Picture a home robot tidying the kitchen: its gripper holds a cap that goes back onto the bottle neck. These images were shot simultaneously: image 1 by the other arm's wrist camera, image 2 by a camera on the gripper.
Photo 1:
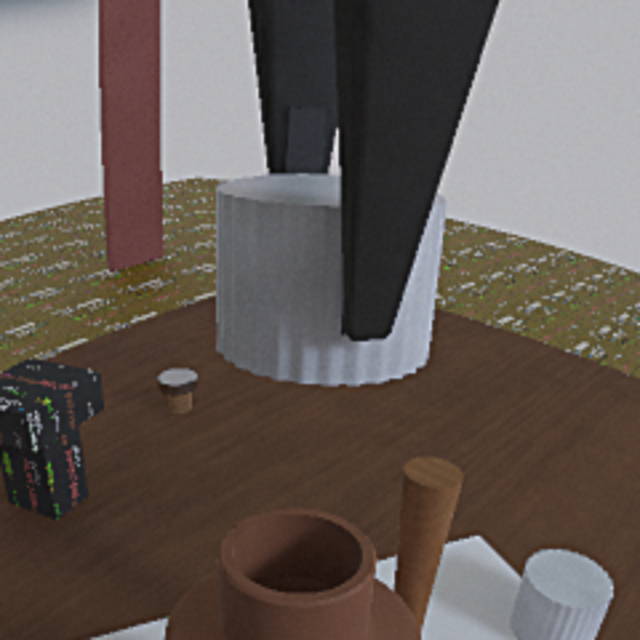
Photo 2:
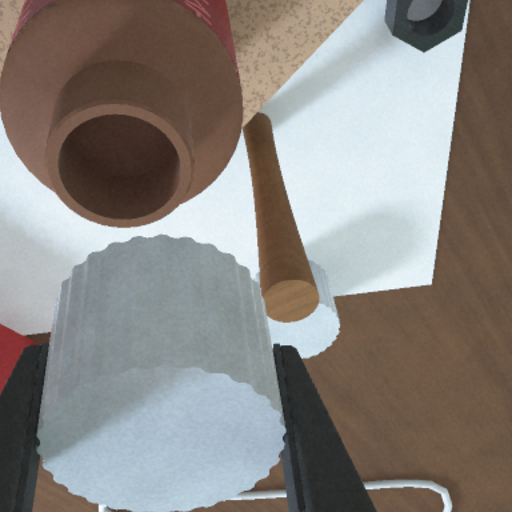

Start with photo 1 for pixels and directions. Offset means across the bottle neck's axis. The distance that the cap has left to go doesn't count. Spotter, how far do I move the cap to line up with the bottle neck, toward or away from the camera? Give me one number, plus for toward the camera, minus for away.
+10.7 mm
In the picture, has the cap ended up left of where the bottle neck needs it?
No
